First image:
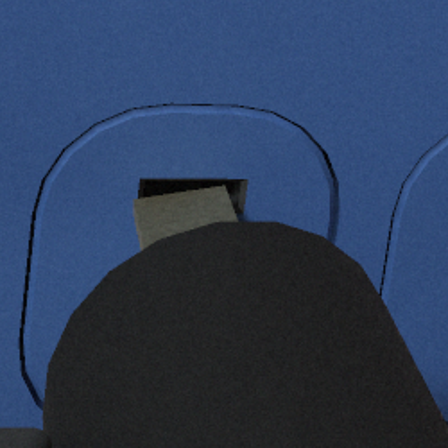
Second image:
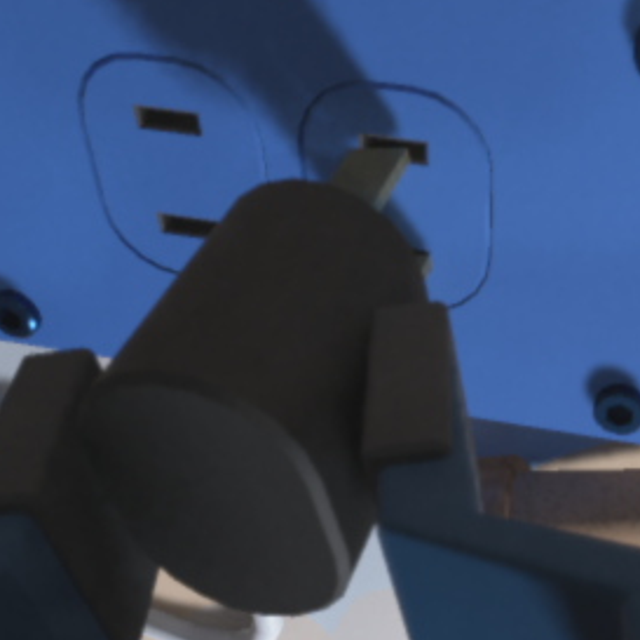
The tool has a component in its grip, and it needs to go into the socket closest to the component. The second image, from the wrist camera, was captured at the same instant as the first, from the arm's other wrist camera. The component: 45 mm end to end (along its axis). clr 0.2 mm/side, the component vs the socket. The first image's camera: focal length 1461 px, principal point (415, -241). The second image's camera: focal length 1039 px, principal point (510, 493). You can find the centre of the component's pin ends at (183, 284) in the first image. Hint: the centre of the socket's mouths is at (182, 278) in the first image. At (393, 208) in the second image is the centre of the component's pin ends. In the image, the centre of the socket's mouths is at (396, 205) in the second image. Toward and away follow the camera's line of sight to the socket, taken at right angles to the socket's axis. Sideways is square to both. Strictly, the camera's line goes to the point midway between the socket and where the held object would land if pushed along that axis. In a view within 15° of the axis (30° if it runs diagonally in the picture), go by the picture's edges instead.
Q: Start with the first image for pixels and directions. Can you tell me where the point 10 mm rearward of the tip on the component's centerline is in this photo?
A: (205, 364)

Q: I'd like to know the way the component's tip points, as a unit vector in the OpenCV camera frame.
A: [-0.29, -0.17, 0.94]

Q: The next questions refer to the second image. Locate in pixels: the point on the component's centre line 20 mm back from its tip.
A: (328, 320)

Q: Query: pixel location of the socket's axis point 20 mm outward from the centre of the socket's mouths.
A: (336, 305)

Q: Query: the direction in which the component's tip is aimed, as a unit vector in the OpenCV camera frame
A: [0.24, -0.71, 0.66]

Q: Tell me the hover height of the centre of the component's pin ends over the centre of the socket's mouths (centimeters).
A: 0.1

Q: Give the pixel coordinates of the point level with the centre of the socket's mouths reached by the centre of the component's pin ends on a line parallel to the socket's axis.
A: (395, 204)

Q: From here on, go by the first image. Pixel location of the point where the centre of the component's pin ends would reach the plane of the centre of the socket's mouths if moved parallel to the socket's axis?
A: (182, 278)

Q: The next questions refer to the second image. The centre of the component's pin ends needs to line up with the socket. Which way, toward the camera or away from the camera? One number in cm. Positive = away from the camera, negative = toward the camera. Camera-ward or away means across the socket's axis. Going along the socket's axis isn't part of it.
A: 0.0

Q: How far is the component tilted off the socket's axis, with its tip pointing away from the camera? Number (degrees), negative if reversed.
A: -4.5

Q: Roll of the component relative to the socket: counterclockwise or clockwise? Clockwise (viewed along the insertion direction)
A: counterclockwise

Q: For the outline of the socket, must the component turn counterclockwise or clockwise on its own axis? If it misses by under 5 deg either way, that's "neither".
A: clockwise

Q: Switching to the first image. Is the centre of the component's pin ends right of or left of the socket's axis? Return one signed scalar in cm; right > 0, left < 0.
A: 0.0
